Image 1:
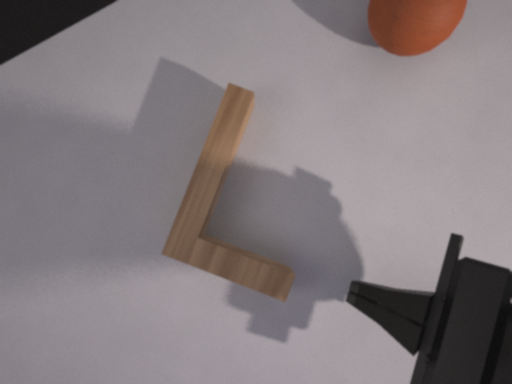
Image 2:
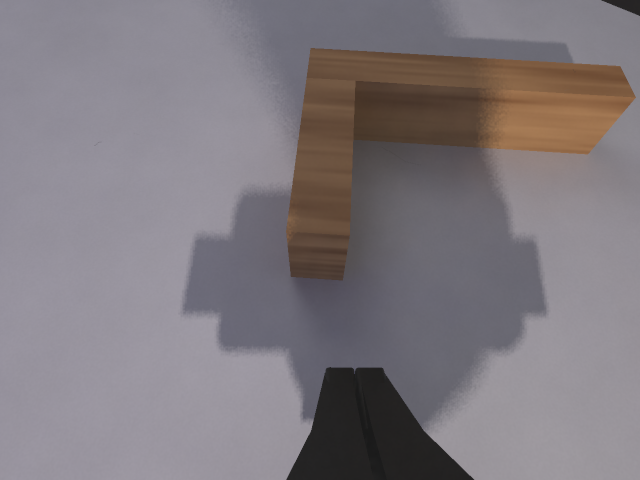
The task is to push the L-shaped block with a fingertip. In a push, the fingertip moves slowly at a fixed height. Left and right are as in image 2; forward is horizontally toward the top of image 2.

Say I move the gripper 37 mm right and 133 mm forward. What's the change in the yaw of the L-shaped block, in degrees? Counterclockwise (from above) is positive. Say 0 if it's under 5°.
0

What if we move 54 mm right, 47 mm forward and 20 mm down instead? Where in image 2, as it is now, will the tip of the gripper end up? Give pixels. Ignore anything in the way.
[497, 262]

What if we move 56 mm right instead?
[579, 392]

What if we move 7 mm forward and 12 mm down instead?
[348, 376]
